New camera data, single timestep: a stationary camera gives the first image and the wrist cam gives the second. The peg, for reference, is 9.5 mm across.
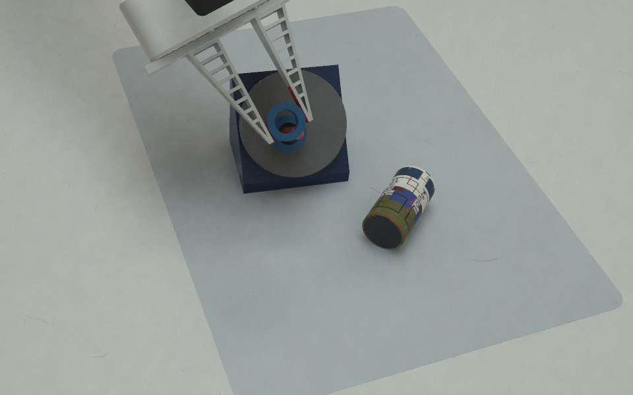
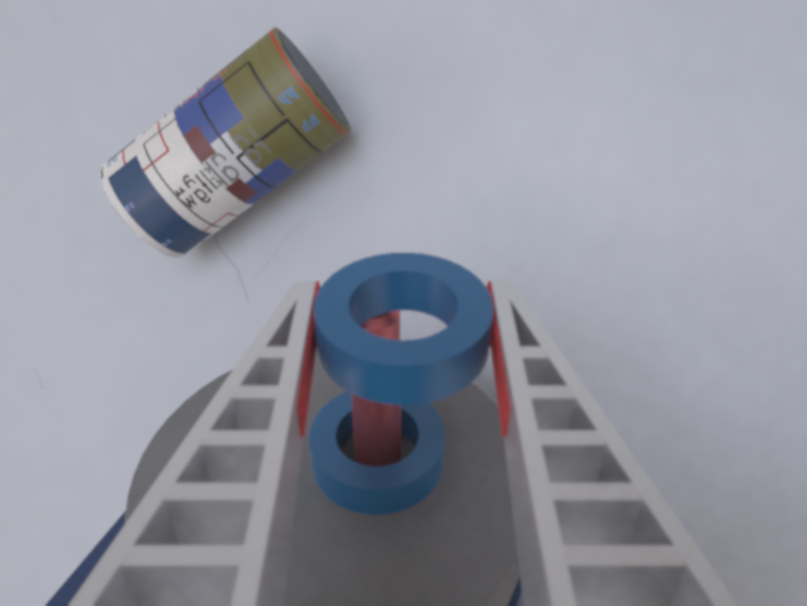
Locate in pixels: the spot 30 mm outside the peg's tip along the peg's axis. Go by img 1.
(307, 131)
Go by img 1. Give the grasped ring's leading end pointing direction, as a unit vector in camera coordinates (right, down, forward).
[-0.23, -0.05, 0.97]
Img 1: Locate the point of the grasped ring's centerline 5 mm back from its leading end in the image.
(285, 121)
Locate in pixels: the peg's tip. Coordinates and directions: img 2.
(373, 306)
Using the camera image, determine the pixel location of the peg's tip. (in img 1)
(298, 132)
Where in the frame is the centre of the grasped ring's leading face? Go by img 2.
(403, 343)
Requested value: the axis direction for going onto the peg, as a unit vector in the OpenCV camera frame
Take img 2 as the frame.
[0.00, 0.78, 0.63]
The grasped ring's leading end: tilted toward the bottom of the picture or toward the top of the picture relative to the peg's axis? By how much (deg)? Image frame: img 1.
0.0°
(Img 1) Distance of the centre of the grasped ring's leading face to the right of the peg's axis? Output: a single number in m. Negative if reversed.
-0.010
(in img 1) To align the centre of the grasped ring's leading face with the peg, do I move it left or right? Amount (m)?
right, 0.010 m
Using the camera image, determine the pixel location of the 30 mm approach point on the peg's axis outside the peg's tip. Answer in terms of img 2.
(368, 148)
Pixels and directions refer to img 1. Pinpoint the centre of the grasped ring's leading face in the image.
(284, 122)
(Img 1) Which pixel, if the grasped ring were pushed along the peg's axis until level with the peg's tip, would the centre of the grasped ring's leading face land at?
(283, 122)
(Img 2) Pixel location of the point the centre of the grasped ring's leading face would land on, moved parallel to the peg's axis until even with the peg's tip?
(403, 351)
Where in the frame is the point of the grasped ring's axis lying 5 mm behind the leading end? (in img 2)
(403, 319)
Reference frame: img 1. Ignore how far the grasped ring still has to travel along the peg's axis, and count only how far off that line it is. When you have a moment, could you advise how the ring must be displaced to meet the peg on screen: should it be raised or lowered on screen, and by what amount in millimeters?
Lowered, 7 mm
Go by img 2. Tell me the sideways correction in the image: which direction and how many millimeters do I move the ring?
Left, 5 mm
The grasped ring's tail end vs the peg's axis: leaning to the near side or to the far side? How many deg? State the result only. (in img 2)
0.0°
